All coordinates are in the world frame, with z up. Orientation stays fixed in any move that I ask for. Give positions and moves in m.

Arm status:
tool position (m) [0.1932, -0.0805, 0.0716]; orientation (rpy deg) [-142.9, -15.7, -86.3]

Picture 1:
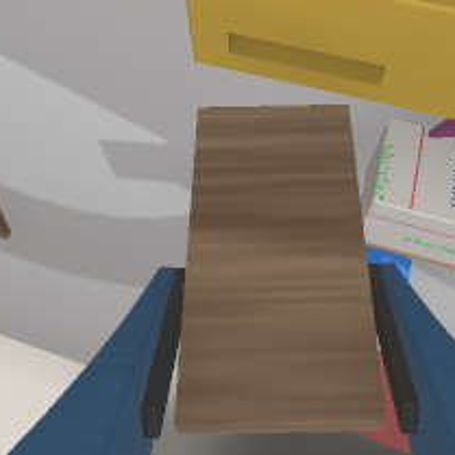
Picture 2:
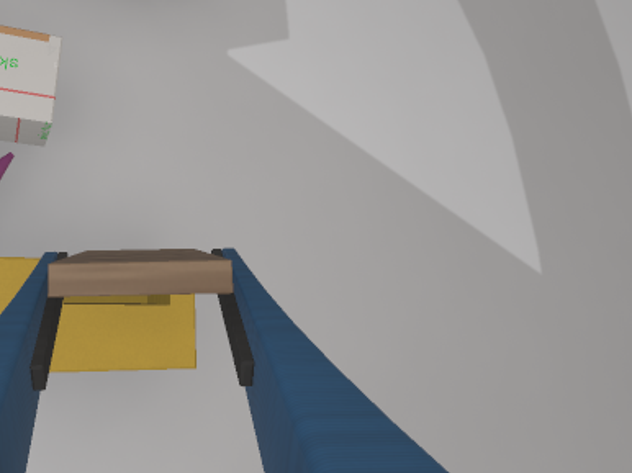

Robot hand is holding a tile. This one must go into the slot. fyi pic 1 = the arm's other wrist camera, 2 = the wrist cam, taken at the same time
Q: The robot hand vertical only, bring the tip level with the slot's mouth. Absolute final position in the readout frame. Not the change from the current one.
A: [0.1932, -0.0805, 0.0631]
